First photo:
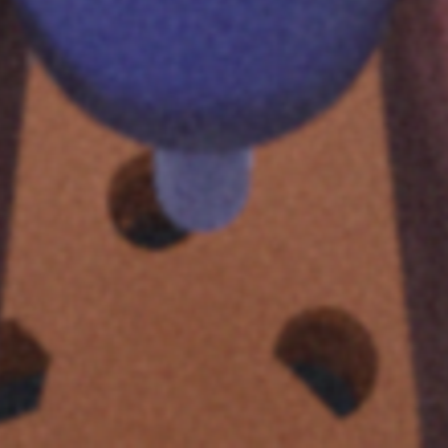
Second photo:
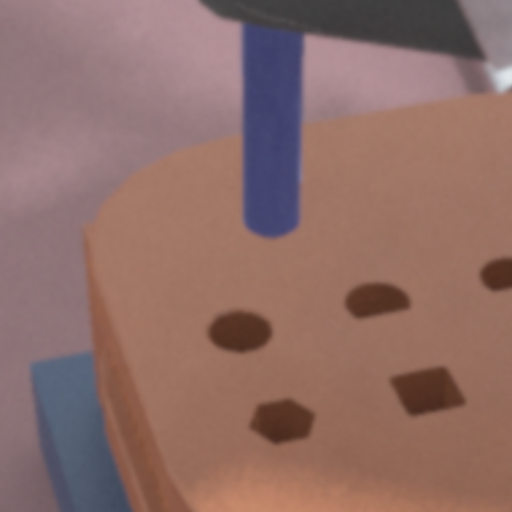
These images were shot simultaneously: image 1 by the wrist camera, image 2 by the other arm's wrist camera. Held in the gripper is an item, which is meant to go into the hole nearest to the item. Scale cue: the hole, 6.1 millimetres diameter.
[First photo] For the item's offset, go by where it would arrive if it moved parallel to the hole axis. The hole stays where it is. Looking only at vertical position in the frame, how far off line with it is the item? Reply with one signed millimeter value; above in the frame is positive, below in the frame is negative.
-1.6 mm
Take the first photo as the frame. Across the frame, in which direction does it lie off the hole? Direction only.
right
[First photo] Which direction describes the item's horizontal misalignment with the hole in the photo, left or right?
Right
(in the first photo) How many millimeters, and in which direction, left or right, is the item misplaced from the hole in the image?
3.0 mm, right
